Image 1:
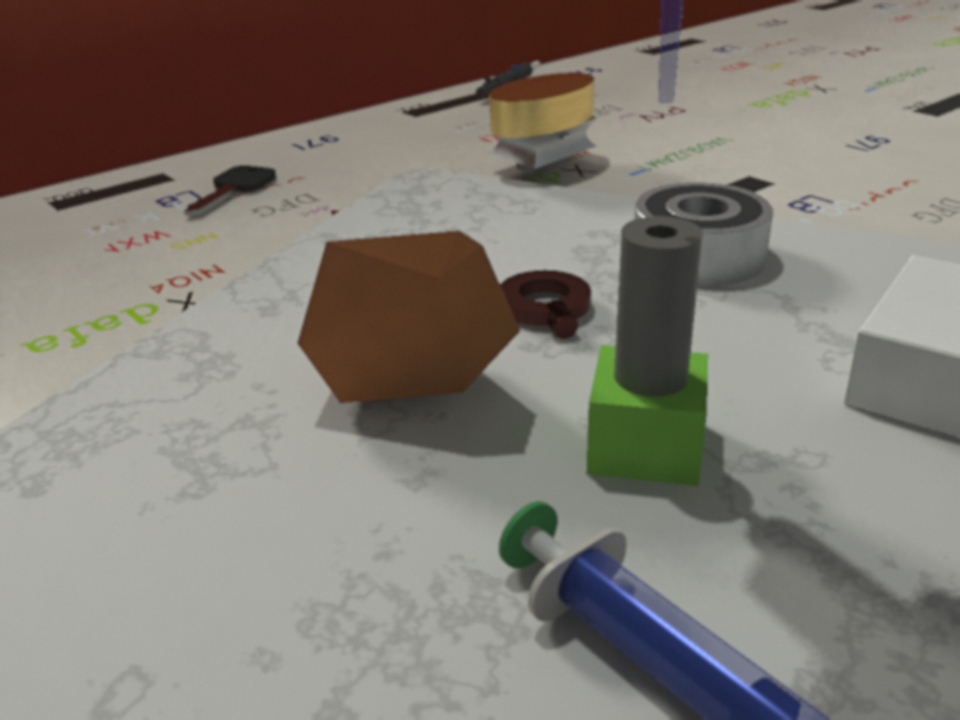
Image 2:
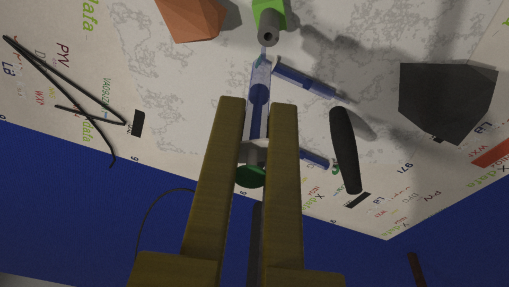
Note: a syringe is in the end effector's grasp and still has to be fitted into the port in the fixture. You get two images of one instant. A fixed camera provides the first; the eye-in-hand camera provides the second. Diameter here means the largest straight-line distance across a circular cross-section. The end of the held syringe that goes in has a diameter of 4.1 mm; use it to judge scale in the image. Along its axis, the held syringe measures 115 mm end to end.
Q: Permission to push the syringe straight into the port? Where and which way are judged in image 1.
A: No. Shift the syringe 1 mm right and 5 mm to the near side. Then push it straight in.
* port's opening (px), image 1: (661, 231)
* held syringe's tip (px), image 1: (666, 101)
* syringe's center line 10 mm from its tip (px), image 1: (669, 51)
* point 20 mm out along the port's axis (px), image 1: (668, 141)
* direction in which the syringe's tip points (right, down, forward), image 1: [0.04, 0.85, 0.53]
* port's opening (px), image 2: (268, 36)
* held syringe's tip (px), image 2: (263, 47)
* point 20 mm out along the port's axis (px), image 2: (267, 48)
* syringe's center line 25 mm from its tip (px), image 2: (261, 66)
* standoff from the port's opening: 27 mm
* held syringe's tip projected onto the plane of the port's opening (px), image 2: (265, 31)
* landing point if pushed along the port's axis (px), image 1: (657, 223)
